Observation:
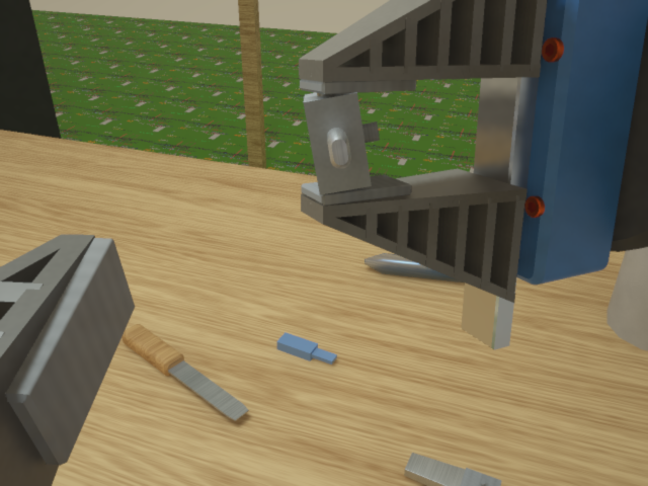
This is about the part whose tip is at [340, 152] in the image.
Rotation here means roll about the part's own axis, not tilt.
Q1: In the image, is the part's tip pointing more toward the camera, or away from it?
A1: toward
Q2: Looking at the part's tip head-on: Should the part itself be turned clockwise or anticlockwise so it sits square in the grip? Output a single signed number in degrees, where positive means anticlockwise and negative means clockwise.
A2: -10
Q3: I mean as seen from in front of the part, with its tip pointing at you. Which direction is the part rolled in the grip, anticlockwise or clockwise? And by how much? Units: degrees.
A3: 10 deg anticlockwise
